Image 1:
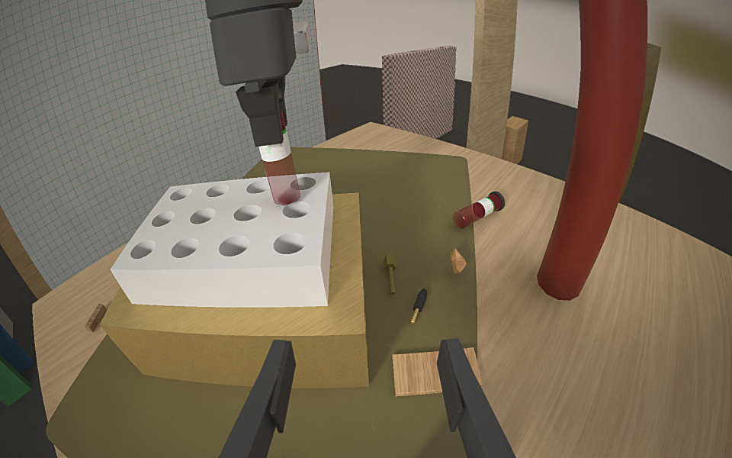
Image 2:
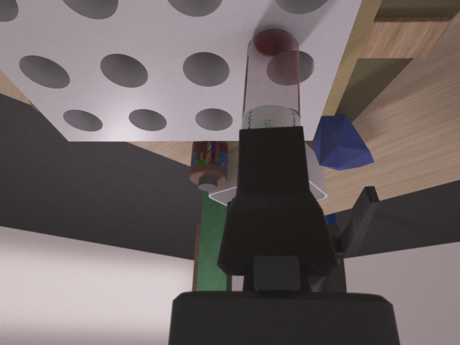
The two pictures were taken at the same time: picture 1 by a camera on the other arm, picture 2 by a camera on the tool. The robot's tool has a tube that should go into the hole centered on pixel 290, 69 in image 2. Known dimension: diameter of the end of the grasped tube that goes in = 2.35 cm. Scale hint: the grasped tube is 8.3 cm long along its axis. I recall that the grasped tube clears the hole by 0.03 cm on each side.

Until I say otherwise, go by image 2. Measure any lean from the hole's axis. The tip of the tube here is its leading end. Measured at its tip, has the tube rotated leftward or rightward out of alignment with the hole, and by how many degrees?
Rightward, 3°
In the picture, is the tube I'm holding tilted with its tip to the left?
No
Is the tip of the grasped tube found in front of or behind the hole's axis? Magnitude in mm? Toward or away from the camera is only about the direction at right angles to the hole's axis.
16.1 mm in front
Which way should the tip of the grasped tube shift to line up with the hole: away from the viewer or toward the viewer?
Away
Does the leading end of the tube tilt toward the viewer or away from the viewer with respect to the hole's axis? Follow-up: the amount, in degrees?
0°
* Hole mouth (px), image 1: (297,209)
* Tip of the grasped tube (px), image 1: (287,198)
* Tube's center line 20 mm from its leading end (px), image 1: (282,177)
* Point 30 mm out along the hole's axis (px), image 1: (291,176)
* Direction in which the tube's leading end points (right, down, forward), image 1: [0.10, 0.80, 0.60]
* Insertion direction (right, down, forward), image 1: [0.04, 0.81, 0.59]
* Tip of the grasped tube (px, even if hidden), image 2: (272,49)
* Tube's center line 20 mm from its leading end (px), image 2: (271,82)
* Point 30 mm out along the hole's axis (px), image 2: (294,117)
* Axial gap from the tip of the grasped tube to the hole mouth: 2.3 mm
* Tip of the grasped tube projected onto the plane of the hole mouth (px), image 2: (272,45)
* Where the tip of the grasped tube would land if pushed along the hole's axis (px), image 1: (287,200)
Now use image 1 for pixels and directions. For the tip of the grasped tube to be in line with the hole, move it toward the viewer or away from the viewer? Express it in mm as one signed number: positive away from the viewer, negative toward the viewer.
-16.8
